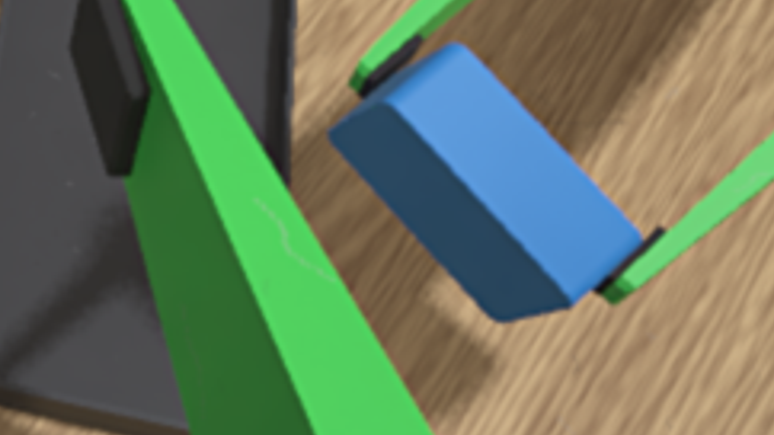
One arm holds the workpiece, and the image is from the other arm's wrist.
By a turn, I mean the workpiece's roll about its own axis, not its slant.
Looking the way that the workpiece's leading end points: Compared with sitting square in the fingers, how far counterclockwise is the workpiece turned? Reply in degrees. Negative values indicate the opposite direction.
15.6
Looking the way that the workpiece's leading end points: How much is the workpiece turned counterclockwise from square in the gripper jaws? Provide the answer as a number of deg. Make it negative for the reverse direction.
15.6
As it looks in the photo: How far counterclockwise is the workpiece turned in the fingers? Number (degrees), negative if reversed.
-15.6
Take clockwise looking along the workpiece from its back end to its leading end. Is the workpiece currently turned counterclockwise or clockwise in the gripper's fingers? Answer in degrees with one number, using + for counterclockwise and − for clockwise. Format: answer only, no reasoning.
15.6
